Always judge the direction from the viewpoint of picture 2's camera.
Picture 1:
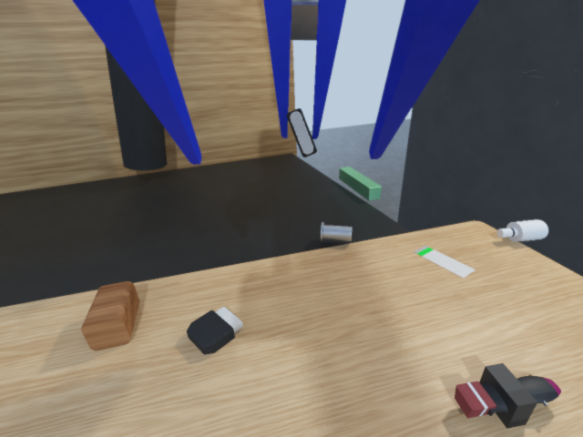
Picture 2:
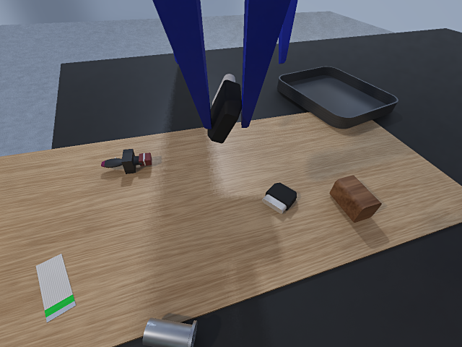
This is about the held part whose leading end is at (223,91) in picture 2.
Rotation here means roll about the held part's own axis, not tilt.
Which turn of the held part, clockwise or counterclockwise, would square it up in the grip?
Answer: counterclockwise
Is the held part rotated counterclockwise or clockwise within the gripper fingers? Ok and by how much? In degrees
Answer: clockwise, 24°
